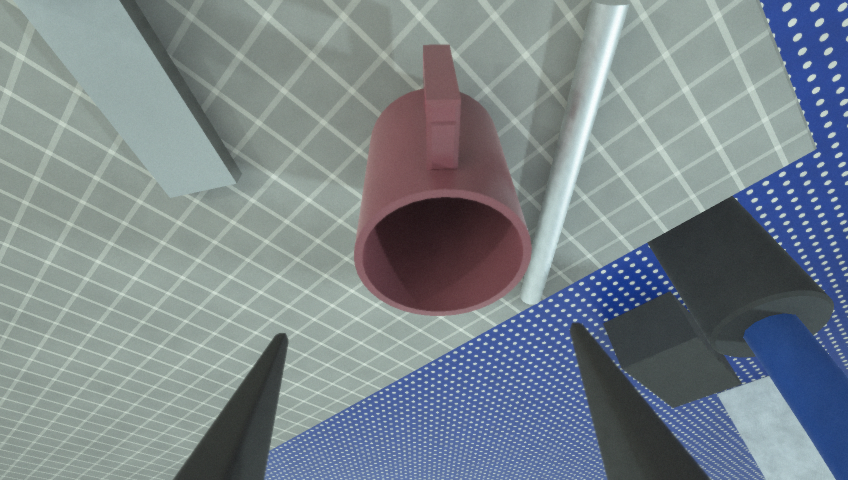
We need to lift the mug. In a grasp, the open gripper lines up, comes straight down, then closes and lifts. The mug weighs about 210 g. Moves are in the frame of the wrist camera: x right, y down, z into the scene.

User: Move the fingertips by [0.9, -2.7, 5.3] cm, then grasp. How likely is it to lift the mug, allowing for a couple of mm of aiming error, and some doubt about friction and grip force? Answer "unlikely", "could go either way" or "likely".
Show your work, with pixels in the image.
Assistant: Open fingertips: [347, 244] and [547, 237]
Their height above the table: 8.4 cm
Way in: clear.
The fingers overlap it by 0.8 cm from their tips.
Width at the pads: 7.3 cm
Once gripped, the pads press on it head-on.
Weight: about 210 g
Center of mass: [437, 179], 0.6 cm horizontally from the middle of where it's gripped
The pads can hold that.
Answer: likely

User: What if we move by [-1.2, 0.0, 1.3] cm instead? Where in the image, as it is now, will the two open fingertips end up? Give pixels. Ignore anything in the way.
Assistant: [264, 327] and [521, 318]

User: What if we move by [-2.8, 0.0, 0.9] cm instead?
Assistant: [211, 330] and [475, 320]

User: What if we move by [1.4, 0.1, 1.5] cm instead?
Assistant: [342, 328] and [596, 319]

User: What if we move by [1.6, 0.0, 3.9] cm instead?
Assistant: [359, 314] and [576, 306]

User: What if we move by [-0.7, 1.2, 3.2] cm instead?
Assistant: [295, 348] and [522, 340]

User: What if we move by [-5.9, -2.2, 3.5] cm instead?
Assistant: [165, 258] and [387, 250]

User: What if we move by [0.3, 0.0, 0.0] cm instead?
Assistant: [296, 336] and [579, 326]

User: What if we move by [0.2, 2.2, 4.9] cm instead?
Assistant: [330, 362] and [534, 355]
